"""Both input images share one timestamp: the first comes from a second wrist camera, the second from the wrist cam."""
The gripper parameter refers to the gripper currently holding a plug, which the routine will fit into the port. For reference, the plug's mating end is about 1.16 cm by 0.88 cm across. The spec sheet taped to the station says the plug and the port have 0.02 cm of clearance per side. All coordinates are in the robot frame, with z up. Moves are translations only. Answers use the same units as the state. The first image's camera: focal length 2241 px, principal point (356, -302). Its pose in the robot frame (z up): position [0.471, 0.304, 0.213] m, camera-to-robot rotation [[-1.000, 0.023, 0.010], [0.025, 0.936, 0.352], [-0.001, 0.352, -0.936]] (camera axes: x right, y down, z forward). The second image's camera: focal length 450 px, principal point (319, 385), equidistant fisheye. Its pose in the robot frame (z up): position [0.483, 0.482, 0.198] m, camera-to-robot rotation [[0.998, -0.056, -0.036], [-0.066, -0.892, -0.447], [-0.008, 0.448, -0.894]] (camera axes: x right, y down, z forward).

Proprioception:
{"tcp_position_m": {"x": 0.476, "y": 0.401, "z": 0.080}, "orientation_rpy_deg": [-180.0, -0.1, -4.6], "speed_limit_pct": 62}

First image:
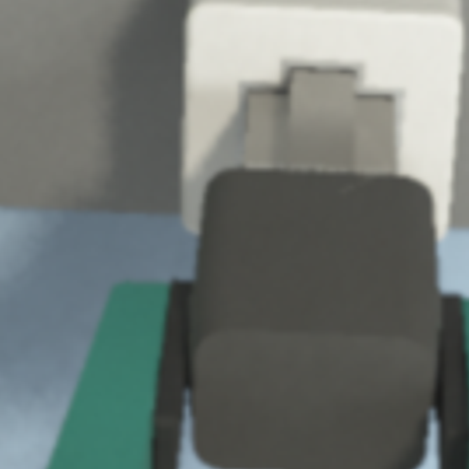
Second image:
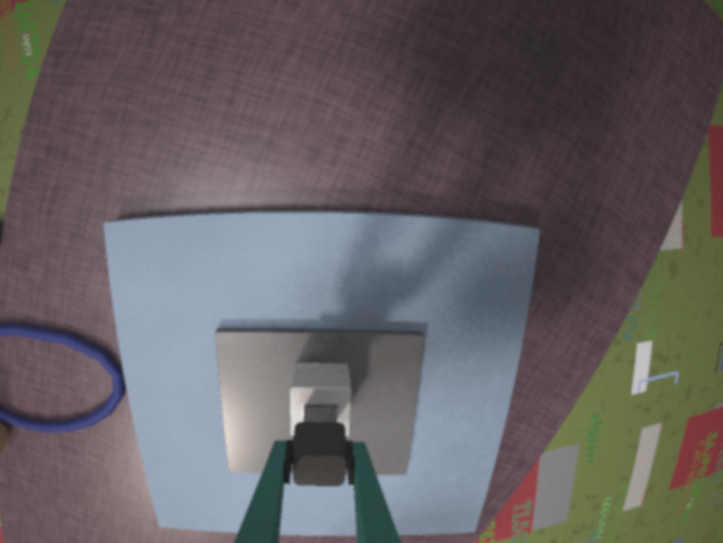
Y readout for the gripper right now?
0.401 m
